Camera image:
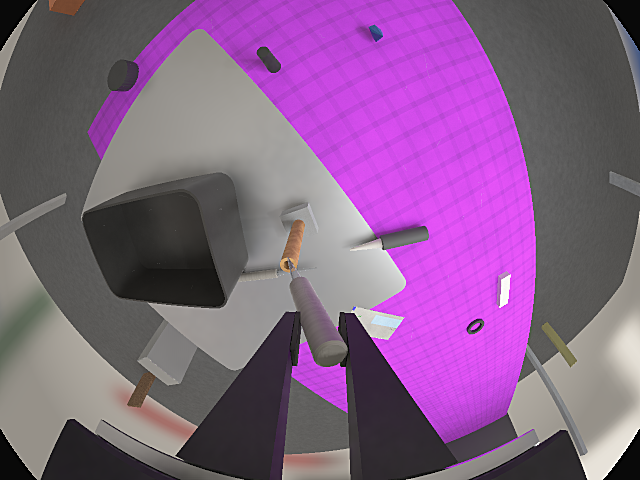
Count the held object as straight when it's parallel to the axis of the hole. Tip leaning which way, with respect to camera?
Away from the camera.
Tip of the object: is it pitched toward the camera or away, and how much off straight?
Away, 17°
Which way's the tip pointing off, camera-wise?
Away from the camera.
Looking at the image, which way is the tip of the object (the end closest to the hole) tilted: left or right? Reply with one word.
left
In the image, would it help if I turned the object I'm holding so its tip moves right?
Yes
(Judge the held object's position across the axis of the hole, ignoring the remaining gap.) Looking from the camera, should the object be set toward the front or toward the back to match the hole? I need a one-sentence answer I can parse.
It should be set toward the back.
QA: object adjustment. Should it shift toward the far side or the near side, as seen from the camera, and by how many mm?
Far side, 7 mm
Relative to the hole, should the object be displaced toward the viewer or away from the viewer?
Away from the viewer
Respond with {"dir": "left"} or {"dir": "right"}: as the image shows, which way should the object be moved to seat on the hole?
{"dir": "right"}
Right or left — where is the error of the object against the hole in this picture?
Left
